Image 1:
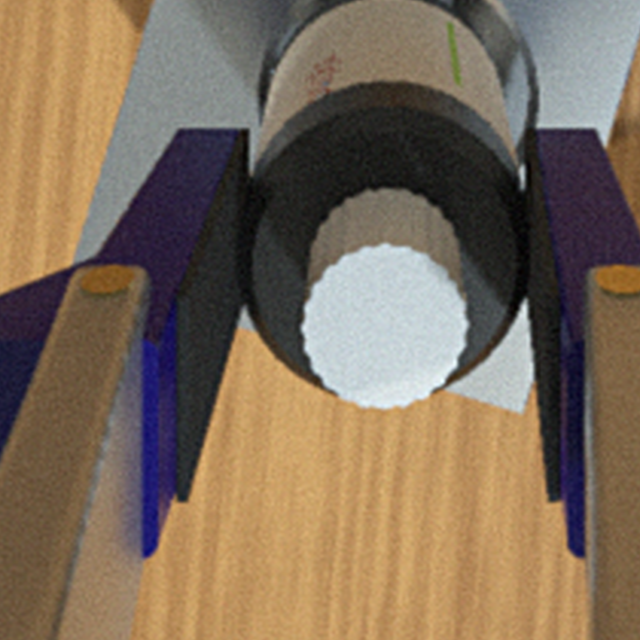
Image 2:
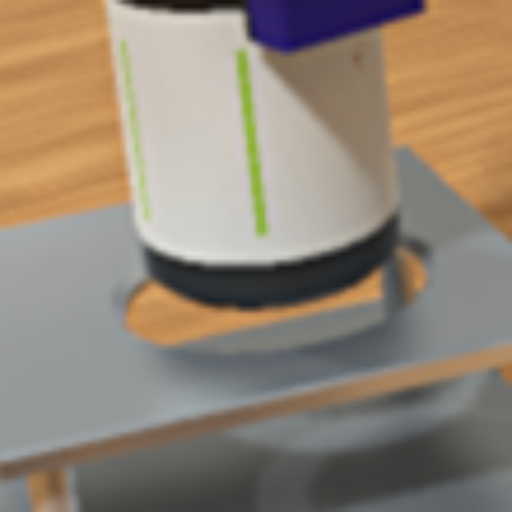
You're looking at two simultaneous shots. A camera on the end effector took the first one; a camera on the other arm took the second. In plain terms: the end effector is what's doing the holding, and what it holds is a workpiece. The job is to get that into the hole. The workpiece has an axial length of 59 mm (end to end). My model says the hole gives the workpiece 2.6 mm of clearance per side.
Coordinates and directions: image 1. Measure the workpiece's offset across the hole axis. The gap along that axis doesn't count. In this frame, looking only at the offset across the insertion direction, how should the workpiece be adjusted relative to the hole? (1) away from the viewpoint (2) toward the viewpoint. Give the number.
1

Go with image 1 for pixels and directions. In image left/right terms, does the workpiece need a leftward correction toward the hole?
No

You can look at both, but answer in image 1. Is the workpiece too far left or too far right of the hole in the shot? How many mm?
Left, 2 mm

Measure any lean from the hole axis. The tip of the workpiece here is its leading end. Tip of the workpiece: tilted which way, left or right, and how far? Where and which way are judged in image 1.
2° to the left
